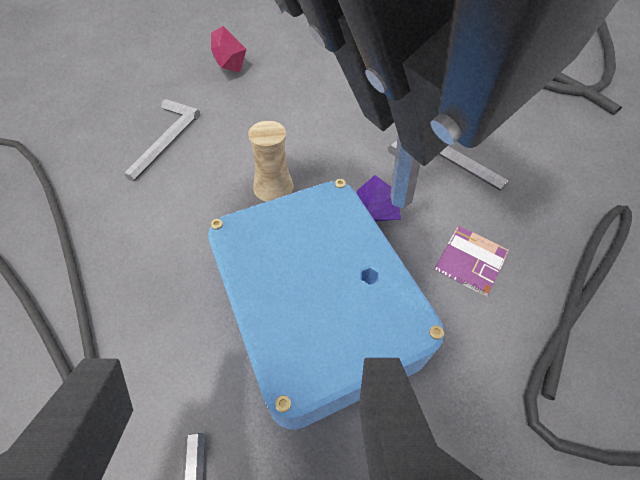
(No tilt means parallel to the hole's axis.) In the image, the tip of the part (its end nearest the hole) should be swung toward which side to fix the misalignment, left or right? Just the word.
left

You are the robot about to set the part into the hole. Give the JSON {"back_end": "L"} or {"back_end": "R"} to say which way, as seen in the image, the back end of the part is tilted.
{"back_end": "L"}

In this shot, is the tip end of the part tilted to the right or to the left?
It's tilted to the right.

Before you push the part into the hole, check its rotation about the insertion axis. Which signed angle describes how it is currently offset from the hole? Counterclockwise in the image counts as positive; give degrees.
+11°

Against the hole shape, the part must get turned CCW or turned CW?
CW

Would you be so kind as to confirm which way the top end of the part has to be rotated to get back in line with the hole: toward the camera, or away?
Away

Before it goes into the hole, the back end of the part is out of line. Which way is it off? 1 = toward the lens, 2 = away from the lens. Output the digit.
1

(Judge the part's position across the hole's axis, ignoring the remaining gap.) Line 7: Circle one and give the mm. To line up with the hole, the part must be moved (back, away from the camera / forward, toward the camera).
Forward, toward the camera, 5.2 mm

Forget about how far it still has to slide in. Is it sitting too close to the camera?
No

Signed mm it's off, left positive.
-3.1 mm

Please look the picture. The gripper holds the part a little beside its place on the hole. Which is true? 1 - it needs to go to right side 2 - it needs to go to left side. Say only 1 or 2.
2

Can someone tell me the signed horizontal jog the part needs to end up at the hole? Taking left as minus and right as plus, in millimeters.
-3.1 mm
